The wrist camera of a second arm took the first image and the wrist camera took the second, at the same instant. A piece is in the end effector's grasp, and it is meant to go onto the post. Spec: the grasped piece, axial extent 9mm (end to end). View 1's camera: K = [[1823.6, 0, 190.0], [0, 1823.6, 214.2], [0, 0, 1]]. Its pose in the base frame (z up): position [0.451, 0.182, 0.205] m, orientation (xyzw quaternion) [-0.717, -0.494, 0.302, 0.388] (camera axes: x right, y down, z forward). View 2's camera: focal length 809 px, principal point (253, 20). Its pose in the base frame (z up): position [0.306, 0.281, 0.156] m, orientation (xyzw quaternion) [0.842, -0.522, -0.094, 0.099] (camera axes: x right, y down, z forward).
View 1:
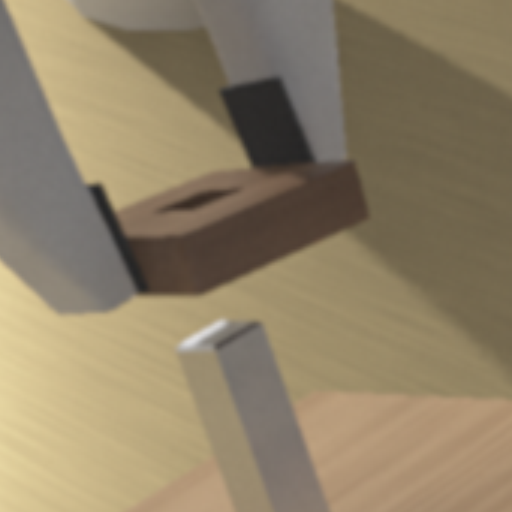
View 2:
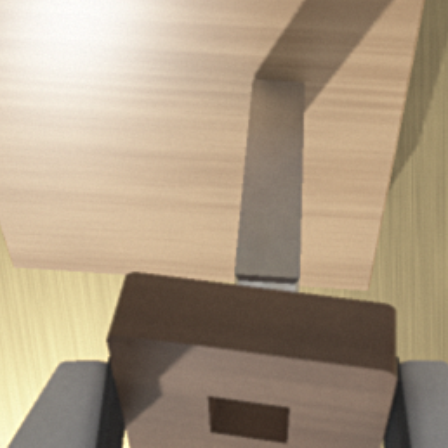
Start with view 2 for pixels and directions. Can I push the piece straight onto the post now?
Not yet. Tilt the piece's back end 4.3° right, pivoting on its leading end. Shift the piece 0.7 mm right and 5.2 mm to the far side. Then push it straight on.
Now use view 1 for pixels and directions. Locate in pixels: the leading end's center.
(215, 257)
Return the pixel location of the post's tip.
(217, 332)
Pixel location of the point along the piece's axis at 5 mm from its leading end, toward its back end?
(205, 224)
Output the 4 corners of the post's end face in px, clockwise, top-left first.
(179, 344), (220, 320), (255, 320), (213, 344)
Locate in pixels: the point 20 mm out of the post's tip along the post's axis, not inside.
(172, 208)
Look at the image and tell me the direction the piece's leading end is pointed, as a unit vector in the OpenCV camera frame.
[0.27, 0.95, 0.17]
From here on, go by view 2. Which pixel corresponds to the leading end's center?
(257, 355)
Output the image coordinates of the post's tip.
(266, 297)
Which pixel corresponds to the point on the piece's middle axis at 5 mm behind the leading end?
(252, 391)
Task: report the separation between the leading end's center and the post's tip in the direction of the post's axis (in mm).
11.8 mm
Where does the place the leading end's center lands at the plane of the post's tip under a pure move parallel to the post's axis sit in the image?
(262, 278)
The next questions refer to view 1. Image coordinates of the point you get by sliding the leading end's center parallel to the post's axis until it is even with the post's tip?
(241, 331)
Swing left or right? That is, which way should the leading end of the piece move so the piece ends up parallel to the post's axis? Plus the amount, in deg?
Right, 4.1°
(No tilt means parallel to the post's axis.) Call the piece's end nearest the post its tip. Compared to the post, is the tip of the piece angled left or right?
Left.
